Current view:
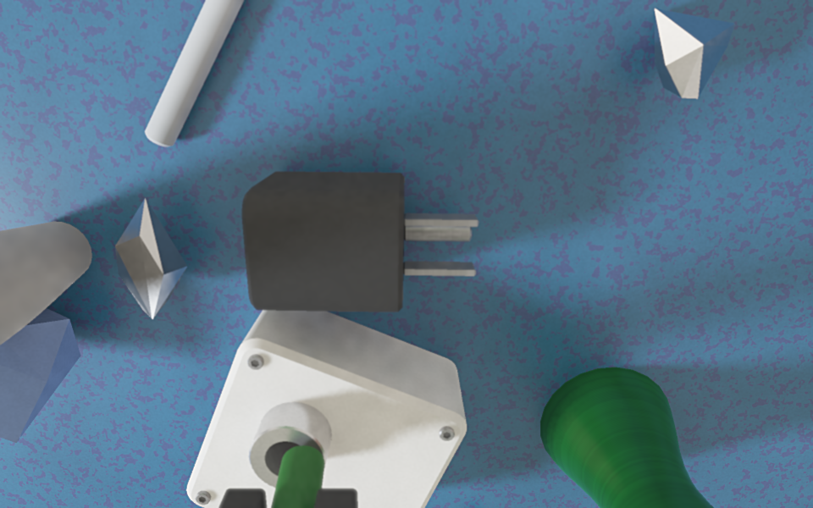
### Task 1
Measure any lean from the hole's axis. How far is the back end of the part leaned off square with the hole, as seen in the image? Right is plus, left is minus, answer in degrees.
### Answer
3°

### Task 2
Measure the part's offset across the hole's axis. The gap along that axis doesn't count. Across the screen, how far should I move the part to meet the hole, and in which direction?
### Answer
4.1 mm to the left

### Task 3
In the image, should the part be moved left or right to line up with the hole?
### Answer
Left

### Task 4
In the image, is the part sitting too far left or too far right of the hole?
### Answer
Right

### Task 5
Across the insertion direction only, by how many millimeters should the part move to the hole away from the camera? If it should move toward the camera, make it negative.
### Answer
+1.8 mm

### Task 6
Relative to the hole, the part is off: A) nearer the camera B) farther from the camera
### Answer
A
